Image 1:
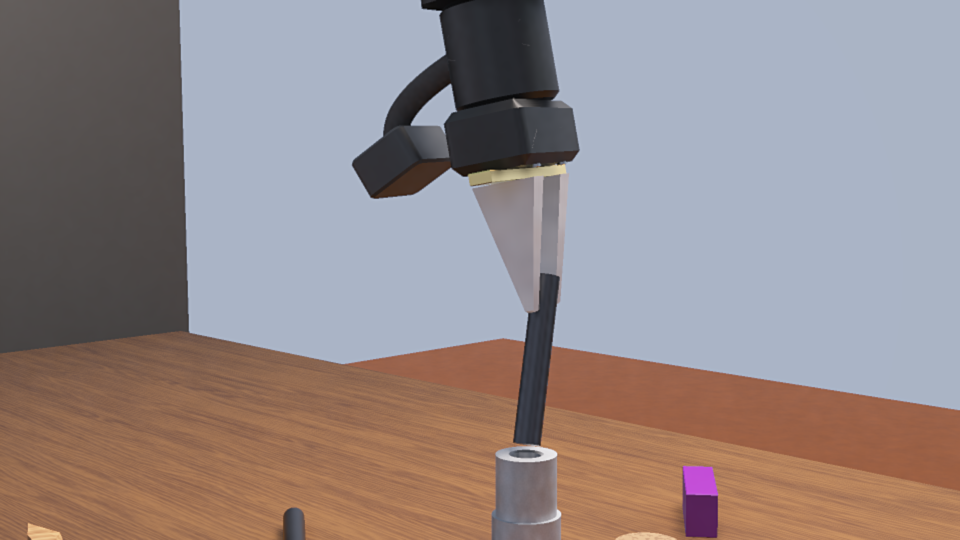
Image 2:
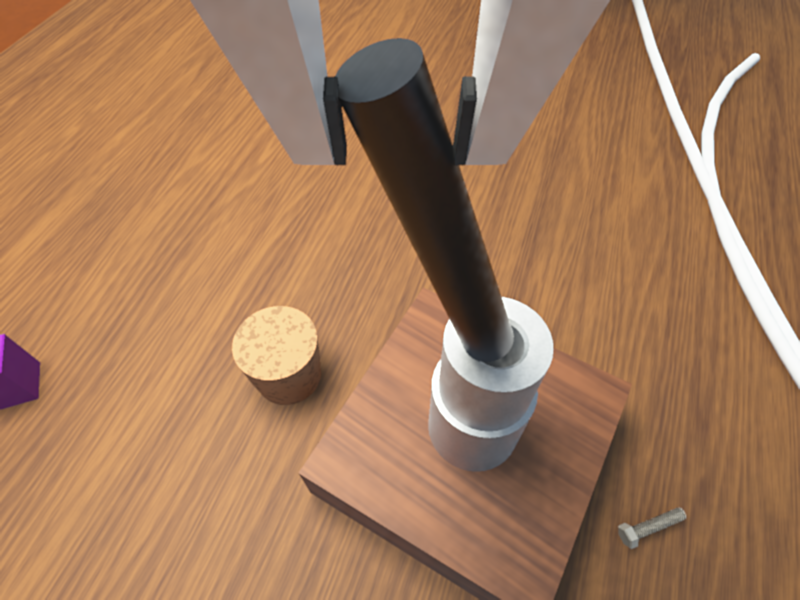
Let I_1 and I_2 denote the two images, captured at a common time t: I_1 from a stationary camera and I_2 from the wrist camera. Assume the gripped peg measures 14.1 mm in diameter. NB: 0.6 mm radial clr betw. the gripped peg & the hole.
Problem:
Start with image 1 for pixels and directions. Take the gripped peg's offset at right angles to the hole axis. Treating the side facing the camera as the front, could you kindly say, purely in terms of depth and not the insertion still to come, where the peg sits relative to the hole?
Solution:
Behind it
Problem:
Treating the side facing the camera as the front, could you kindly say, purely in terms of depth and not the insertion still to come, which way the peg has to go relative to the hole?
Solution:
Toward the front
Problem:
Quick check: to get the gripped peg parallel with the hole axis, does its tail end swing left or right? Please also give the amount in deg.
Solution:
Left, 7°
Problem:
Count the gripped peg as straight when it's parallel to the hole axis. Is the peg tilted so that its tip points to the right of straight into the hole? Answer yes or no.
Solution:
no
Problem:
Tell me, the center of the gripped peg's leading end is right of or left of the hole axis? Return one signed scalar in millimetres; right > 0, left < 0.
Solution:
0.2
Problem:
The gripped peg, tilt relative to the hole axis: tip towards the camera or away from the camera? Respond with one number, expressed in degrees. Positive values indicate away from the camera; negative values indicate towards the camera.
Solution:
-17
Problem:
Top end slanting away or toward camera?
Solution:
away
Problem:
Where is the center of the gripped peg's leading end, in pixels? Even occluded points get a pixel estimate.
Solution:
(526, 444)
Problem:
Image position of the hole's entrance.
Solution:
(526, 454)
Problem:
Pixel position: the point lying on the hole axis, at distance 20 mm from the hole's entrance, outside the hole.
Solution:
(526, 414)
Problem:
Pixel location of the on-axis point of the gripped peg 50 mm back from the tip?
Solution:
(538, 345)
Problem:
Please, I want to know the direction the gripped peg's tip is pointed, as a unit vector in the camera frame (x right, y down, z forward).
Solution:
[-0.12, 0.98, -0.18]
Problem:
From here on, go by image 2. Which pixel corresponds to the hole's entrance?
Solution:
(498, 341)
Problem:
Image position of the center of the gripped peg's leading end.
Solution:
(487, 338)
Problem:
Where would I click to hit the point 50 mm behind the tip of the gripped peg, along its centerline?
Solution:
(440, 224)
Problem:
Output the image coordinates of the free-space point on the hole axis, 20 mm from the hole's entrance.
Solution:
(509, 302)
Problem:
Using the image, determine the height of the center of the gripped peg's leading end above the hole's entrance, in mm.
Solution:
3.9 mm
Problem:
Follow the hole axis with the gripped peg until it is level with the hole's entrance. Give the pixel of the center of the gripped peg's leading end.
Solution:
(486, 345)
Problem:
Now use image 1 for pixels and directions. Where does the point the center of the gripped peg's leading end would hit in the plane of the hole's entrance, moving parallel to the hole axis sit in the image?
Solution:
(526, 452)
